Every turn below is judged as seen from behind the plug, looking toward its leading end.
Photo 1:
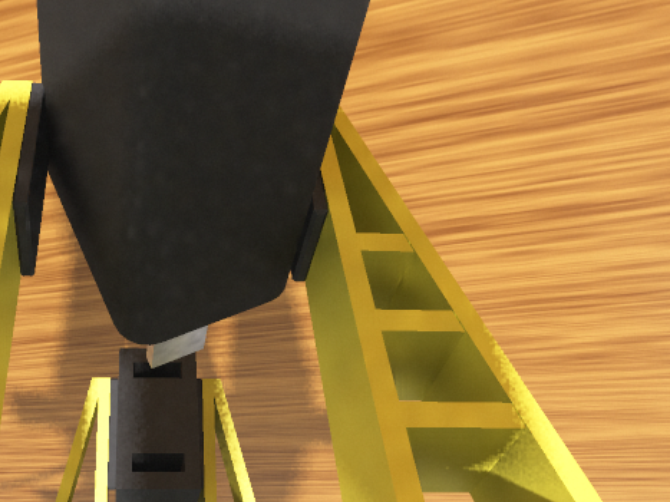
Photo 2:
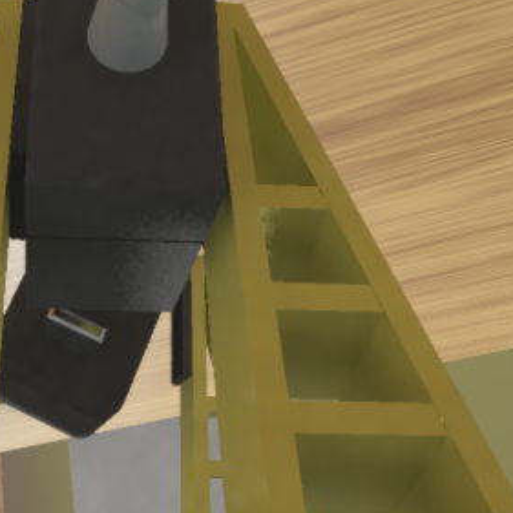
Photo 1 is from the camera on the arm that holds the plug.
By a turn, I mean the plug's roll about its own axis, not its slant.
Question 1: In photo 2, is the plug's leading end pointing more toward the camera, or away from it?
toward

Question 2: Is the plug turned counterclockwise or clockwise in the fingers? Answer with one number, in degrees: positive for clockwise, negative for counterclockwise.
-23.0
